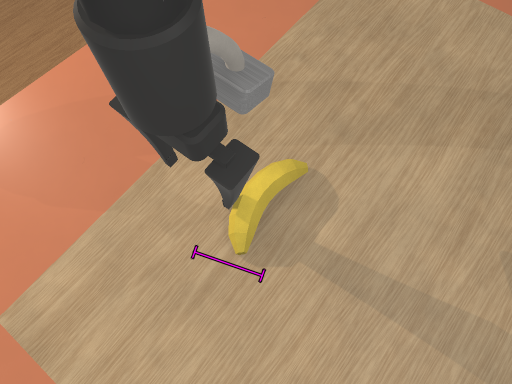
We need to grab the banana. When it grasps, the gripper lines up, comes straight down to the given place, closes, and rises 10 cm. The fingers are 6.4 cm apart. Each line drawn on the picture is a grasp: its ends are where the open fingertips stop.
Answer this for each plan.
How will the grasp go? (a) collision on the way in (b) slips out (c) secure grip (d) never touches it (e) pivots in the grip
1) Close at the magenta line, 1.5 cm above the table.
d
